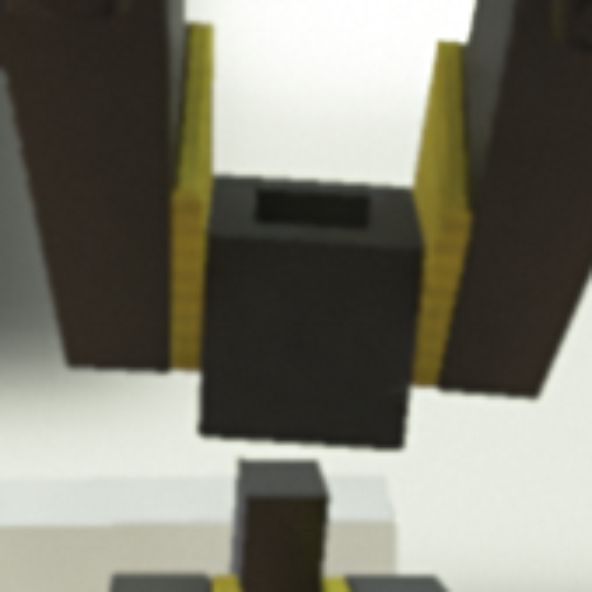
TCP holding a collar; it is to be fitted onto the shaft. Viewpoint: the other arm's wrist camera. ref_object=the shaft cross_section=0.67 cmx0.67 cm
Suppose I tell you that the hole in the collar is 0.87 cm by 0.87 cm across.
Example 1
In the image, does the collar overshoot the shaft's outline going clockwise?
Yes.
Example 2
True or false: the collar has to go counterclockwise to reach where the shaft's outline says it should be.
True.
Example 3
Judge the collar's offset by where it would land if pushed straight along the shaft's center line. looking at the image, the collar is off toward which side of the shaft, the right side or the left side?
the right side
